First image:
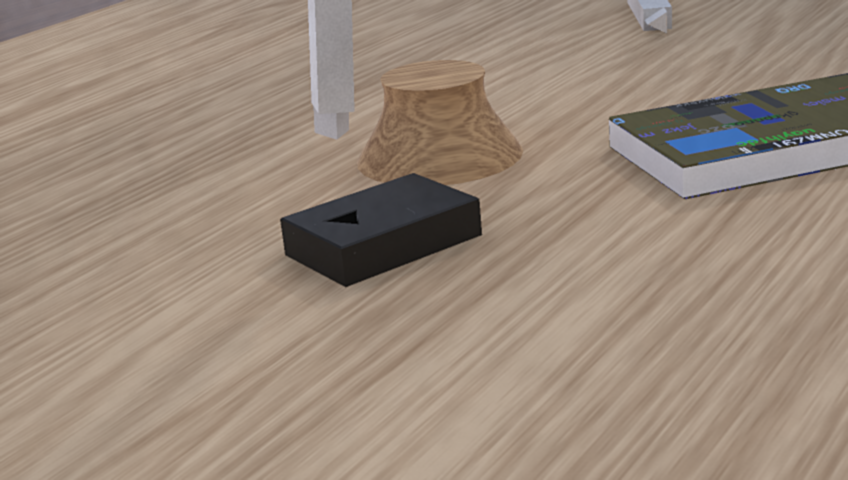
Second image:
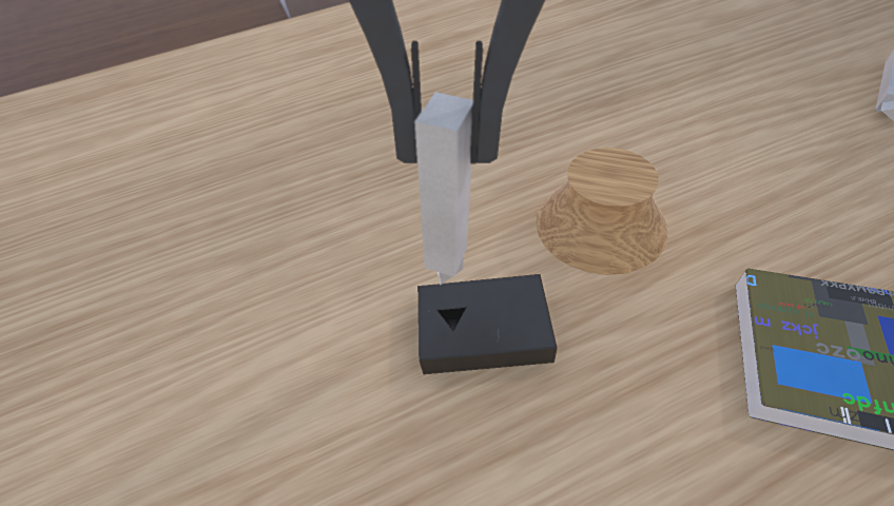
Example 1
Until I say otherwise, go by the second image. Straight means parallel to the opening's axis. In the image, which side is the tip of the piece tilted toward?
Left
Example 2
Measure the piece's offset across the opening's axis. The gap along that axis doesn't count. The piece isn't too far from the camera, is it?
Yes, it is.
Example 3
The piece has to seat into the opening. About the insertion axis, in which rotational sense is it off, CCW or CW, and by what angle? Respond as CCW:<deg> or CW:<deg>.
CW:23
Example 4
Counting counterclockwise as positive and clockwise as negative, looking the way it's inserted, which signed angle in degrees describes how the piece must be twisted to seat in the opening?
23°
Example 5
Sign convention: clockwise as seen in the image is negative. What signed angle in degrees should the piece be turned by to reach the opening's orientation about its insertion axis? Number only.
23
